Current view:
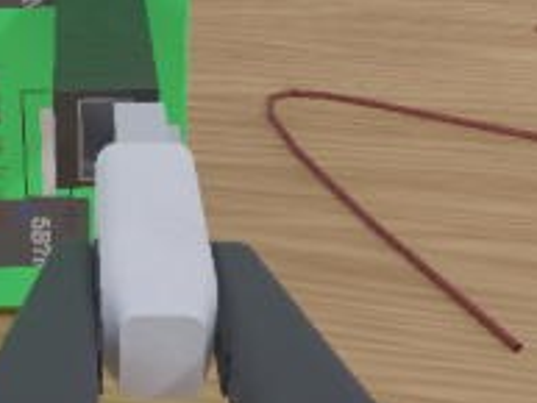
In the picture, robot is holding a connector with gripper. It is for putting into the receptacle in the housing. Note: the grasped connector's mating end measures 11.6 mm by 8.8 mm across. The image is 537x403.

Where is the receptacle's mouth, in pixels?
(106, 139)
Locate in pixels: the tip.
(137, 140)
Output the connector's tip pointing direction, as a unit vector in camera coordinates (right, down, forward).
[0.06, -0.47, 0.88]
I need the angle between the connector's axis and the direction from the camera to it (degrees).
25.9 degrees
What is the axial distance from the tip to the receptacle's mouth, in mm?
4.0 mm
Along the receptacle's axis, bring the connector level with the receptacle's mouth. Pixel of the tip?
(136, 128)
